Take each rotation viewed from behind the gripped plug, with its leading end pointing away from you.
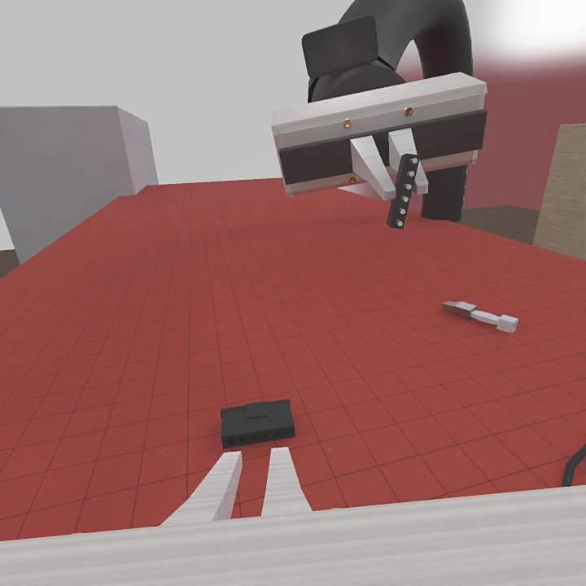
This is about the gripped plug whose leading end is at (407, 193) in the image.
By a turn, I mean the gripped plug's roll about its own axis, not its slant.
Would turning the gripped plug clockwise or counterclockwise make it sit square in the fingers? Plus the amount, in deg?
18° clockwise
